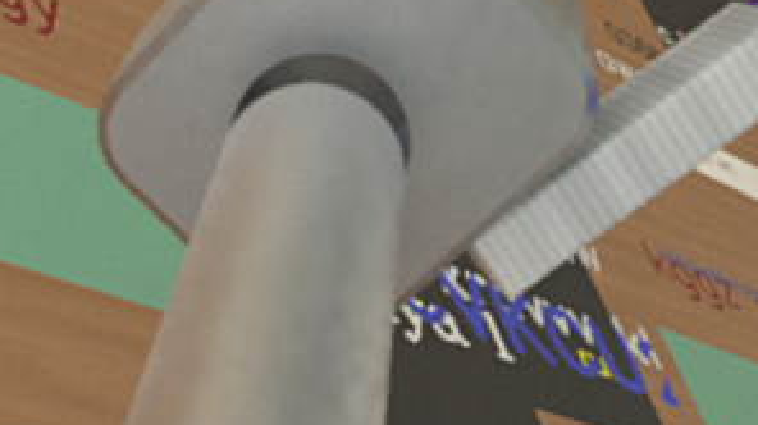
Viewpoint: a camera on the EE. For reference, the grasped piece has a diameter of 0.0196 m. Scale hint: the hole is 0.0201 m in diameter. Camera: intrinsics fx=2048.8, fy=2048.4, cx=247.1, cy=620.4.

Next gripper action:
It's lined up and straight, so slide it straight in.
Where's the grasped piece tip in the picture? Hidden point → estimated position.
(311, 176)
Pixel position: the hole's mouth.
(319, 144)
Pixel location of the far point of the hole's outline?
(301, 230)
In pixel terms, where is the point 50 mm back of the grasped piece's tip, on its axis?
(273, 356)
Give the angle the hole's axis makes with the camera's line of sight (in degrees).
17 degrees
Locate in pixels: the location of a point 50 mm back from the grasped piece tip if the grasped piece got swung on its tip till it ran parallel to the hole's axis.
(273, 356)
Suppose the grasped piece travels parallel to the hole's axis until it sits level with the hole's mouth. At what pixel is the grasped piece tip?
(318, 143)
